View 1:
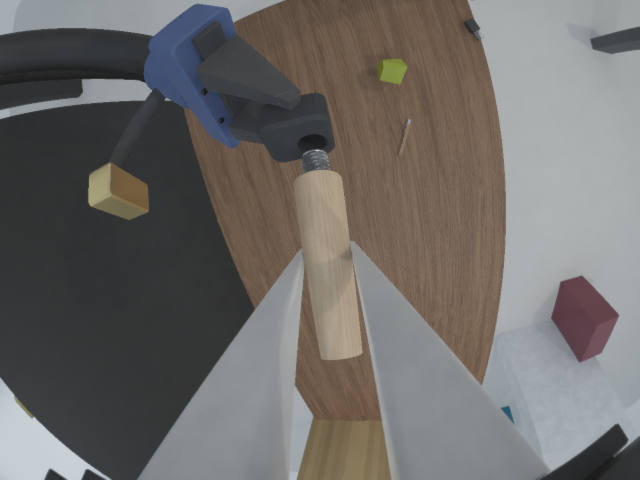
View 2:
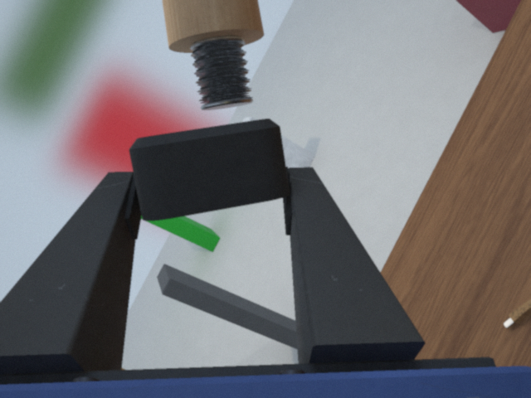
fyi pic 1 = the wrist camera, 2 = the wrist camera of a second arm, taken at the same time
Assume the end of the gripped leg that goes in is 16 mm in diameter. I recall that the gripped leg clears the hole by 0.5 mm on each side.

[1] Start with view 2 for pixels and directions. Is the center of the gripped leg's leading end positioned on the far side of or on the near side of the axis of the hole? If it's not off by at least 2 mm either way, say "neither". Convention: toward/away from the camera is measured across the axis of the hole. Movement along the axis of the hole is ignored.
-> neither
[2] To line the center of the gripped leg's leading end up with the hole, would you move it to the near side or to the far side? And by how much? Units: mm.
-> 0 mm
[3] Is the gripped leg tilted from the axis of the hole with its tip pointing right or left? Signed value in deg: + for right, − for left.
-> 0
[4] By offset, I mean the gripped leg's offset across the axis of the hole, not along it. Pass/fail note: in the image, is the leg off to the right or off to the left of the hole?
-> Off to the right
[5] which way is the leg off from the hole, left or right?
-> right
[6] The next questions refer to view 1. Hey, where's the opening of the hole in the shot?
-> (312, 144)
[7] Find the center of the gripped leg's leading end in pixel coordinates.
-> (314, 156)
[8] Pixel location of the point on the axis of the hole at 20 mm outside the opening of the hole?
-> (316, 172)
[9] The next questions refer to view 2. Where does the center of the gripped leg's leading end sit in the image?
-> (227, 106)
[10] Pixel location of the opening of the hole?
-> (213, 128)
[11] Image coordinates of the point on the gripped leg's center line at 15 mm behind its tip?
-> (218, 53)
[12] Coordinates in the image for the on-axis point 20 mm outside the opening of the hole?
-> (201, 58)
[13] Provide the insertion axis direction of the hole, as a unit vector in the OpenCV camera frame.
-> [0.15, 0.98, 0.15]
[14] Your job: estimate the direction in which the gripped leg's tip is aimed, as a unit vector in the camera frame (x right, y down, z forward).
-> [0.15, 0.98, 0.15]
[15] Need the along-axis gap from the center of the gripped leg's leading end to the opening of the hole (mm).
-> 6
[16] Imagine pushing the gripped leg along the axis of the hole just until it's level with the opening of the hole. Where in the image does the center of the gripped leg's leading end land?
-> (230, 126)
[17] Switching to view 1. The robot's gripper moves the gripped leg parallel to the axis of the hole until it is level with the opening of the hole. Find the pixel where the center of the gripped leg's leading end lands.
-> (313, 148)
